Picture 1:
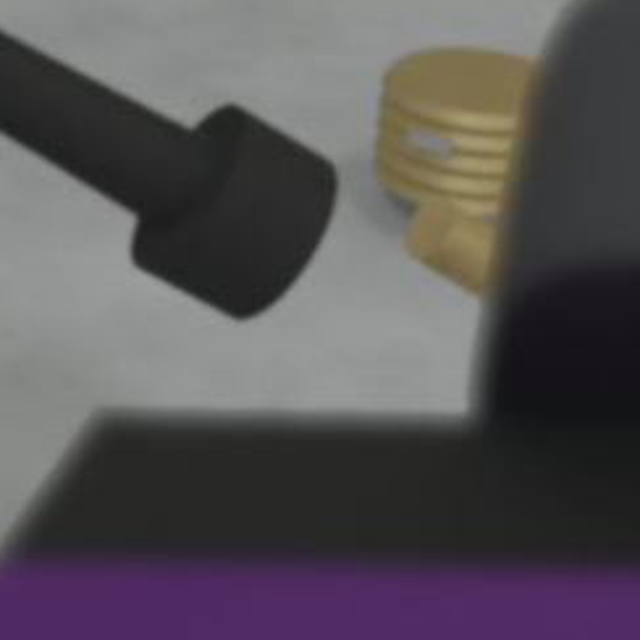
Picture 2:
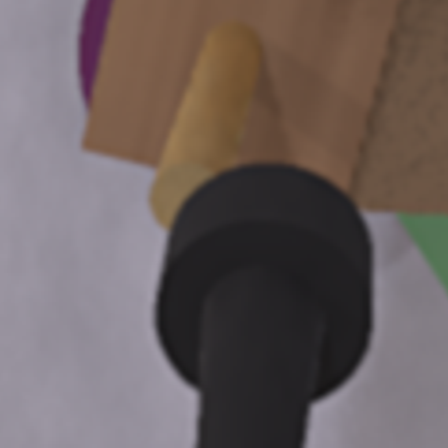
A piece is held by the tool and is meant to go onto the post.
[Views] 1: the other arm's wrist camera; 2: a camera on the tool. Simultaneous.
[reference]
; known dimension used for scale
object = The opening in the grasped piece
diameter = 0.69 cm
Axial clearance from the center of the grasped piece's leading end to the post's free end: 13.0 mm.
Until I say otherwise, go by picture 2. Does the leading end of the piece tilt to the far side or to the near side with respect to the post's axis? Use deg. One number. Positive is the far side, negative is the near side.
-9
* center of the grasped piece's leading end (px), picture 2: (269, 255)
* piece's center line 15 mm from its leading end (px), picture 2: (259, 352)
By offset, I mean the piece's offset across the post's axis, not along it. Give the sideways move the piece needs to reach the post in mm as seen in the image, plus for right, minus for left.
-7.6 mm
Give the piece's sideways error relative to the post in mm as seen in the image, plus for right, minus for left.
+7.6 mm
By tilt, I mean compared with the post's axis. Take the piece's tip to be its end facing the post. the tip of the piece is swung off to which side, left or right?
left
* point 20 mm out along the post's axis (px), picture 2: (163, 276)
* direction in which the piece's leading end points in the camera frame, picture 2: [0.10, -0.46, 0.88]
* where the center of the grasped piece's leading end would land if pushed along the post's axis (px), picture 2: (277, 207)
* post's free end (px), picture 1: (429, 227)
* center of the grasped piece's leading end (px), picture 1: (282, 239)
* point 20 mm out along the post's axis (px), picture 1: (271, 129)
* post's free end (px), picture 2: (186, 200)
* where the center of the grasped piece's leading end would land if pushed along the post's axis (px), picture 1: (385, 298)
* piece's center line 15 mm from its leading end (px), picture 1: (139, 158)
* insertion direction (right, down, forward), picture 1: [0.60, 0.48, 0.64]
